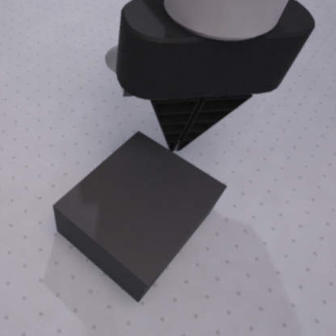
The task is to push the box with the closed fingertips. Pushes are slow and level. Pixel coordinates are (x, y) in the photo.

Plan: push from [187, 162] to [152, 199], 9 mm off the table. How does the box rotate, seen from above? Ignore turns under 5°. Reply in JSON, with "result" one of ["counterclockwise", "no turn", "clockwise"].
{"result": "no turn"}
